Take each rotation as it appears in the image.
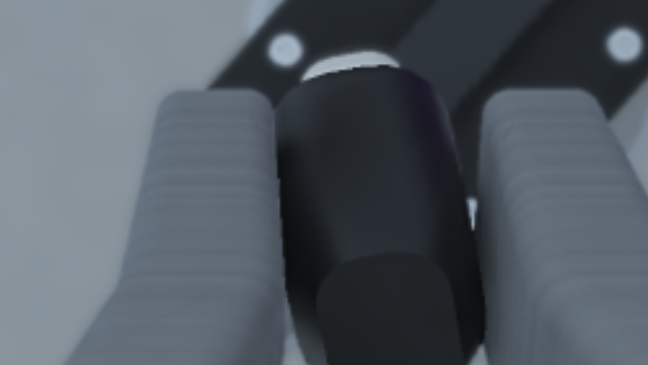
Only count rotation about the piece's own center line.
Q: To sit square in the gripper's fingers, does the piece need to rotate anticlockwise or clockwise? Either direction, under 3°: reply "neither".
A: clockwise
